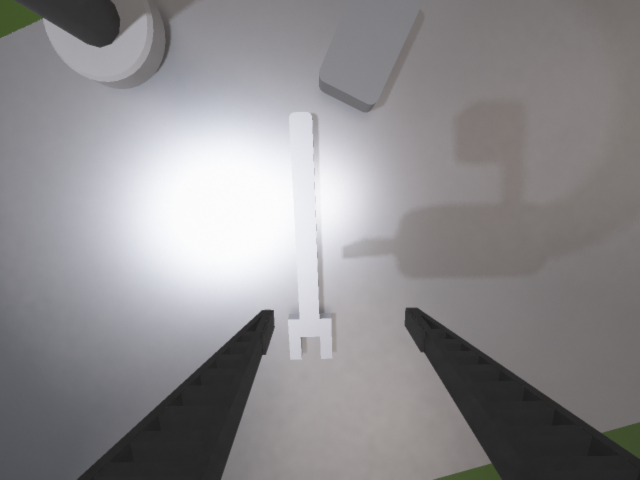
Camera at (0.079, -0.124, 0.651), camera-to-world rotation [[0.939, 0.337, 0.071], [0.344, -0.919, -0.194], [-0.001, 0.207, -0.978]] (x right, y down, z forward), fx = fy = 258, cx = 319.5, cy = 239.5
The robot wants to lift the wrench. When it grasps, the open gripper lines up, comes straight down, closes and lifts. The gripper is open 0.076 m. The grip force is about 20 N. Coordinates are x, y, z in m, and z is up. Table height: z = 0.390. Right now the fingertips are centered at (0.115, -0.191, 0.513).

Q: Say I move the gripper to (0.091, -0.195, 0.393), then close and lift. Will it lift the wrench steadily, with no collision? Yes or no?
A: Yes

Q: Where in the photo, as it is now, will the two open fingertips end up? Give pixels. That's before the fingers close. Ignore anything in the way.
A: (271, 256) and (344, 255)

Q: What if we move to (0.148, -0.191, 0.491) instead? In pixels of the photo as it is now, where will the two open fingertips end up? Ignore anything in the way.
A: (326, 317) and (439, 315)

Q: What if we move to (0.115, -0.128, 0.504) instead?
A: (311, 215) and (444, 213)

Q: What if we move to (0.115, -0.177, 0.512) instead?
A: (282, 296) and (413, 294)

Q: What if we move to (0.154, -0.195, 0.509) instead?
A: (332, 341) and (456, 339)

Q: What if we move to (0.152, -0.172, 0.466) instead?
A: (339, 281) and (439, 279)

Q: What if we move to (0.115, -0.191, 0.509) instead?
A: (275, 314) and (402, 312)

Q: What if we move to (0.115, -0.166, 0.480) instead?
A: (293, 263) and (403, 262)

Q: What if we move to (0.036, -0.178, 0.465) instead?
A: (189, 237) and (292, 235)
